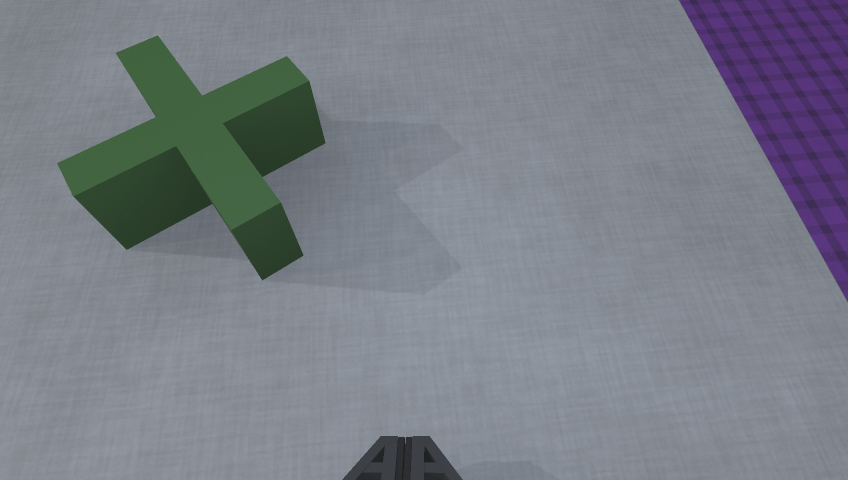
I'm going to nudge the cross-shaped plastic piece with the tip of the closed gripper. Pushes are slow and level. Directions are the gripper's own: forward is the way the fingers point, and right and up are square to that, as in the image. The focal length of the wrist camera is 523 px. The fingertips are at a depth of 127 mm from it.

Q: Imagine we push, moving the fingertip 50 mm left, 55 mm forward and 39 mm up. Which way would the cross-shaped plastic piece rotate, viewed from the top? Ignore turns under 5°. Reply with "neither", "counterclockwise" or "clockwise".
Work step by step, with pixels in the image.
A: The push goes from (405, 444) to (249, 215).
In the image, it goes mostly up.
The center of mass is at (207, 152). Projected to the push's height, it's at (209, 156).
The push's line passes through the center of mass.
Pushing up, through the center of mass, slides it with almost no turn.
Answer: neither
